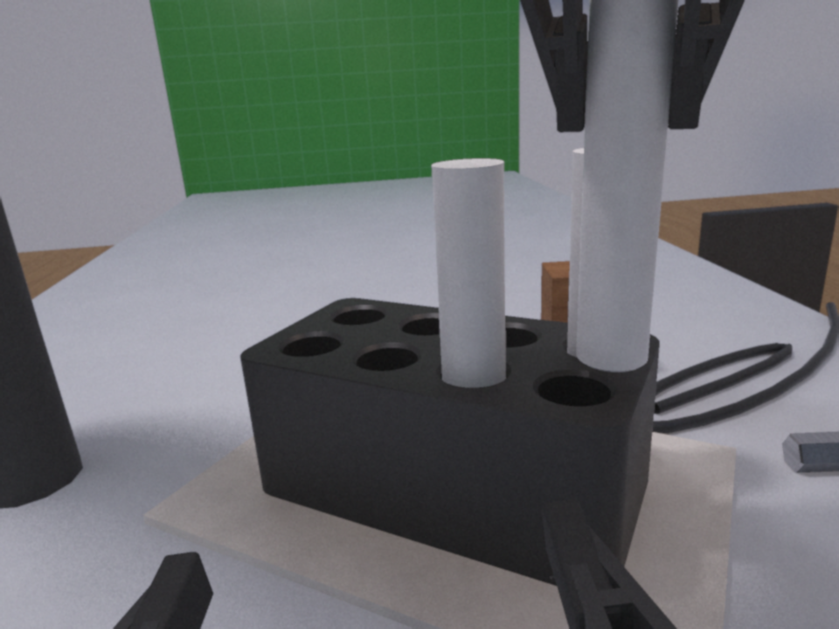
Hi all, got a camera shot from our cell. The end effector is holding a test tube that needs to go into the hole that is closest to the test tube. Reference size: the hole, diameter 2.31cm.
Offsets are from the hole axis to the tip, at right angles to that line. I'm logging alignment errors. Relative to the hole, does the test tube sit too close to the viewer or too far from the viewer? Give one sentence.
It sits too far from the viewer.
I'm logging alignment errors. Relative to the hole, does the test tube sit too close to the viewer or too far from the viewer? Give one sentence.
It sits too far from the viewer.
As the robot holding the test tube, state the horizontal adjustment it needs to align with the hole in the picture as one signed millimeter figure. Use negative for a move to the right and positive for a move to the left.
+11 mm
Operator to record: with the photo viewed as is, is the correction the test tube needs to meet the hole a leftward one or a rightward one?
Leftward
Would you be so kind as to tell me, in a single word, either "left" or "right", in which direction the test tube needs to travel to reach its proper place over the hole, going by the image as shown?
left
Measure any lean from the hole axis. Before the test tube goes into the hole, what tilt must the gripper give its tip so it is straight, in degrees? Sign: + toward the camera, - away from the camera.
+1.7°
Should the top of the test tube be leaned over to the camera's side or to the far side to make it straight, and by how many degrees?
To the far side, 1.7 degrees.
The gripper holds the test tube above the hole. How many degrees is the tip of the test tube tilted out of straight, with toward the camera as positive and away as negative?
-1.7°
